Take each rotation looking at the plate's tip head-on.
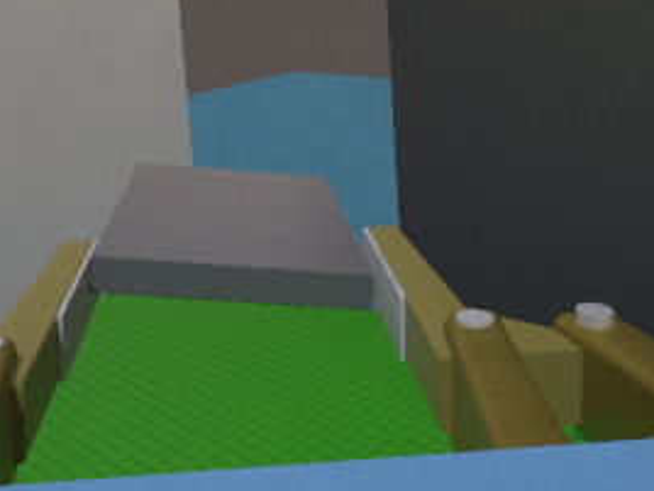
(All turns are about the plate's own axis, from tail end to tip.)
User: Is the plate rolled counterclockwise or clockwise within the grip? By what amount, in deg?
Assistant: Counterclockwise, 7°
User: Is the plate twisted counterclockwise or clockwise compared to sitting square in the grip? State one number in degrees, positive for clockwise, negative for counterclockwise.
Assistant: -7
